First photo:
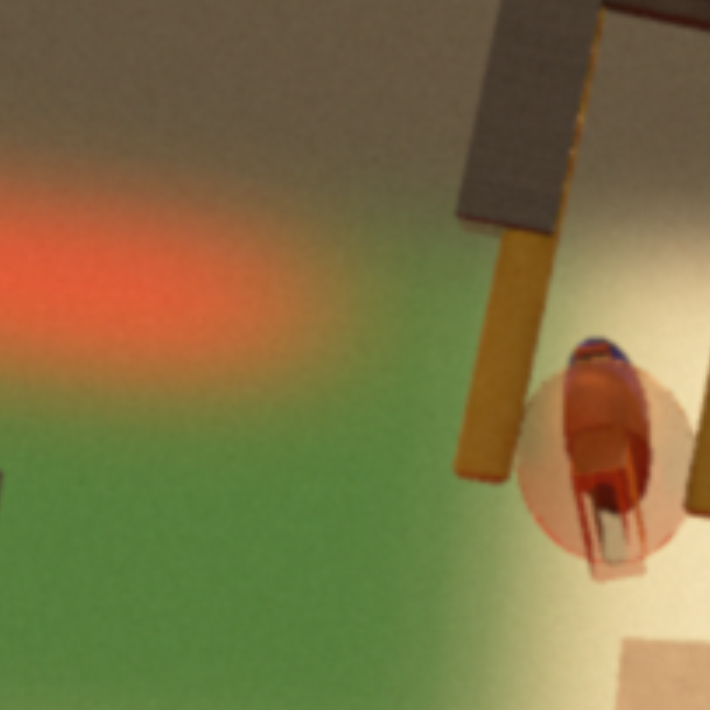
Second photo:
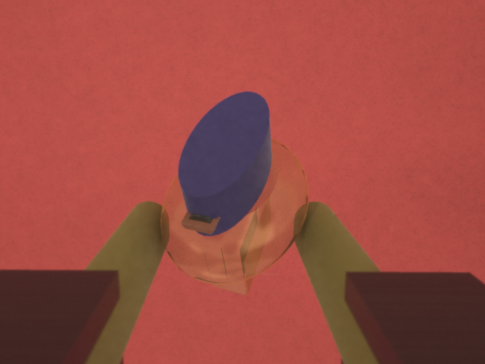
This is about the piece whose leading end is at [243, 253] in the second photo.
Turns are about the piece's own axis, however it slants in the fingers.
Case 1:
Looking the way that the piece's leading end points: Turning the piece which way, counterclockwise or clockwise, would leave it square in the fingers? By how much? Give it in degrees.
19 deg counterclockwise
